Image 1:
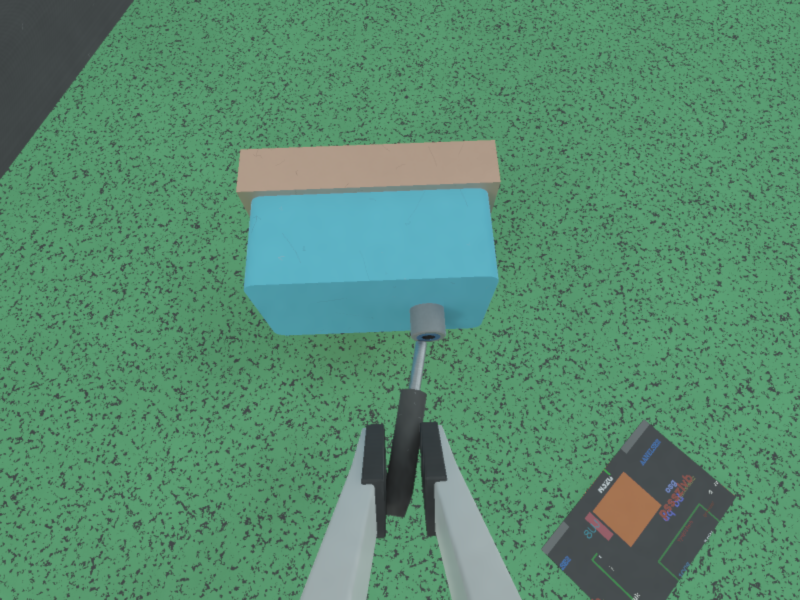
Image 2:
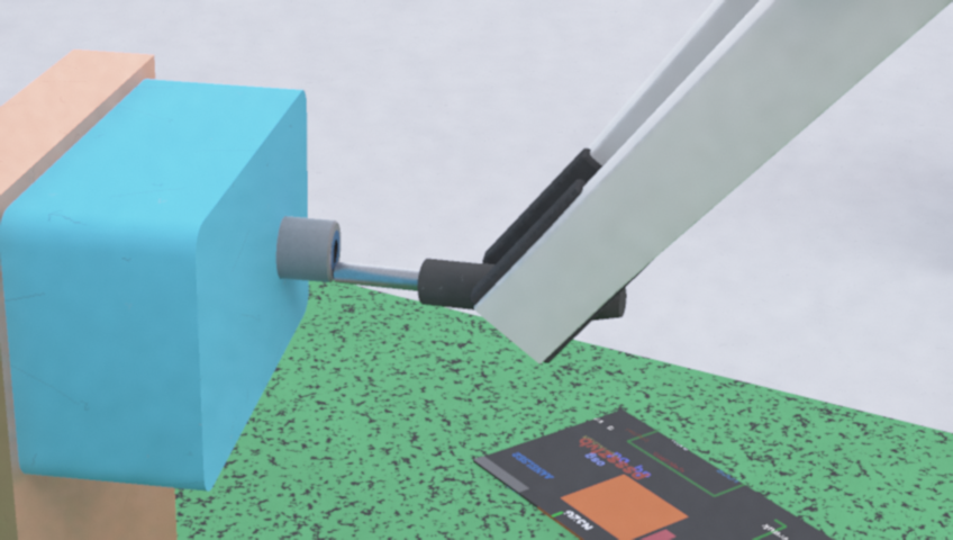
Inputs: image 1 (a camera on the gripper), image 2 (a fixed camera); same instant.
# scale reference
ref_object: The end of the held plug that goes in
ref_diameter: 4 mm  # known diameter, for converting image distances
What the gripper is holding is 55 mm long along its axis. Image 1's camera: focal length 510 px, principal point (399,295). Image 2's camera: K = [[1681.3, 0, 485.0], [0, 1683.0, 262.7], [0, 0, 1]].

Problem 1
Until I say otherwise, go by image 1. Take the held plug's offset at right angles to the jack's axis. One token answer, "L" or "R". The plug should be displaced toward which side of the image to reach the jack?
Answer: R
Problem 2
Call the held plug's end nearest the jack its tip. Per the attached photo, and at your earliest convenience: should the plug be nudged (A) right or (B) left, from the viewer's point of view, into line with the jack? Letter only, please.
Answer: A
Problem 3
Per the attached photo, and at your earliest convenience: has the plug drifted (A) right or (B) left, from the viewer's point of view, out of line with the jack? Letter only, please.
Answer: B
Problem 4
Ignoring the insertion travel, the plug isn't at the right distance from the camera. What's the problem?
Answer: It's too far from the camera.
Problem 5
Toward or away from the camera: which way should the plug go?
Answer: Toward the camera
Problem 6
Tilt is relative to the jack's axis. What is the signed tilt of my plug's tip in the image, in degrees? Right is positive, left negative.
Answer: 11°
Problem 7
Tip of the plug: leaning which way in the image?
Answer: Right
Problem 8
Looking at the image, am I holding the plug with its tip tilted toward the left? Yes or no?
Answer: No
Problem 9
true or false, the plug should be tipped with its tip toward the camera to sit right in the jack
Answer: true
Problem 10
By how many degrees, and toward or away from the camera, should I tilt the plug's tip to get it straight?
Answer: 4 degrees, toward the camera.
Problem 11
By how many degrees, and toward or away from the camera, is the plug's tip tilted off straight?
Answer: 4 degrees, away from the camera.
